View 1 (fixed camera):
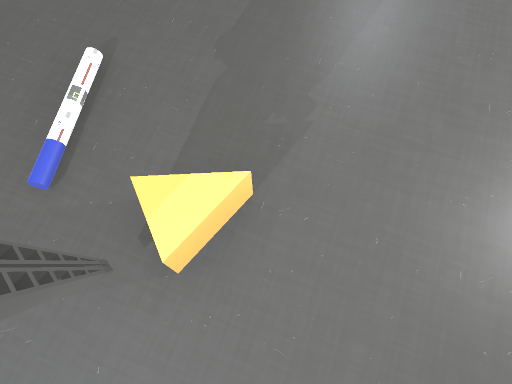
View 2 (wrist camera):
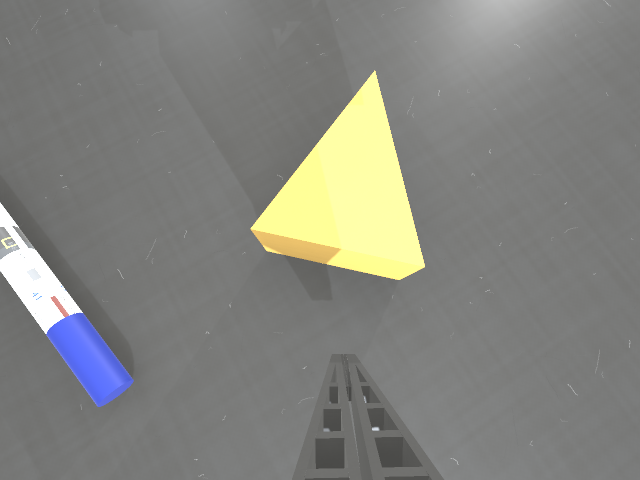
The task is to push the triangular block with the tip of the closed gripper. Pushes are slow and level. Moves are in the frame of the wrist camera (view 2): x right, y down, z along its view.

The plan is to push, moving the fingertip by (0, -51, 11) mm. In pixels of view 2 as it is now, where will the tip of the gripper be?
(341, 240)

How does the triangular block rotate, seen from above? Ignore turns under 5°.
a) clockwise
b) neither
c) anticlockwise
b
